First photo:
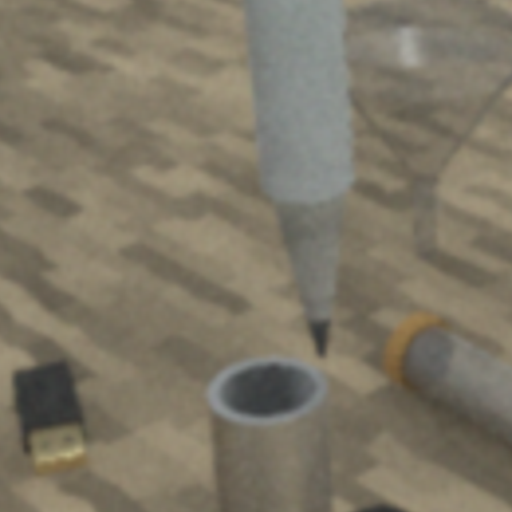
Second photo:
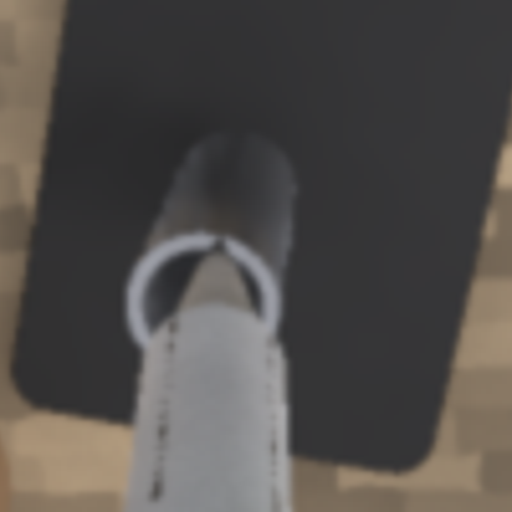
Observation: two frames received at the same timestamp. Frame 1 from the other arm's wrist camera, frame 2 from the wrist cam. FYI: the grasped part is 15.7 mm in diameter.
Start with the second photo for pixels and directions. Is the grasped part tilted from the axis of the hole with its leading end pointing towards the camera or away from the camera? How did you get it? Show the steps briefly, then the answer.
If it were straight, the grasped part would be seen about 18° from end-on
It's seen about 22° from end-on
Its back end leans 22 - 18 = 4° away from the camera, so its leading end points towards the camera
Answer: towards
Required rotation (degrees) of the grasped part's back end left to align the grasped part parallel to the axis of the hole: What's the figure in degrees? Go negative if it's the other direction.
+5
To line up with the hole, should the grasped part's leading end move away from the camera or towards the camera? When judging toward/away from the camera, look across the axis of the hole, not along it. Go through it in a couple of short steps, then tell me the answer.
The second photo: leading end at (218, 243), hole at (203, 306)
The first photo: leading end at (321, 355), hole at (267, 389)
Let g be the gap along the axis, d the offset away from the second photo's camera, and s the offset to the right in the second photo
s ≈ -0.3 mm
In the second photo it looks -8.7 mm out along the axis: 0.34 g + 0.94 d = -8.7
In the first photo it looks 5.1 mm out along the axis: 0.84 g - 0.18 d - 0.51 s = 5.1
Solving: g = 3.6 mm, d = -10.6 mm
Answer: away
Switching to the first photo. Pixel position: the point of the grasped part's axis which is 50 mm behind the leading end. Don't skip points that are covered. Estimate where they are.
(301, 111)
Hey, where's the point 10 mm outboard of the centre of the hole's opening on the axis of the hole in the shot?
(264, 340)
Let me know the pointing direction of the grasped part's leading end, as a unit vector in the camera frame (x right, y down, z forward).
[0.02, 0.88, 0.48]
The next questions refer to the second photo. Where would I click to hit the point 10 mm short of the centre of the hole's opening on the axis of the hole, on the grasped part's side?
(195, 331)
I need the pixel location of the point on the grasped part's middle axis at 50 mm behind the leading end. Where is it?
(211, 422)
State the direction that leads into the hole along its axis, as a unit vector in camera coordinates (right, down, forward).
[0.00, -0.27, 0.96]
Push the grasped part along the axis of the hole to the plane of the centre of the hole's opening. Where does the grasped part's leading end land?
(221, 235)
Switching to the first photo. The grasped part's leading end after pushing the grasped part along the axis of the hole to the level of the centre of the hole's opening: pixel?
(322, 373)
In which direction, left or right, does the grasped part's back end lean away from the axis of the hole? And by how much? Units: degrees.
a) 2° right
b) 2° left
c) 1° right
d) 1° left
b
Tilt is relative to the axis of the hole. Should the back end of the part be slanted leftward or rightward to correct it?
It should be slanted rightward.
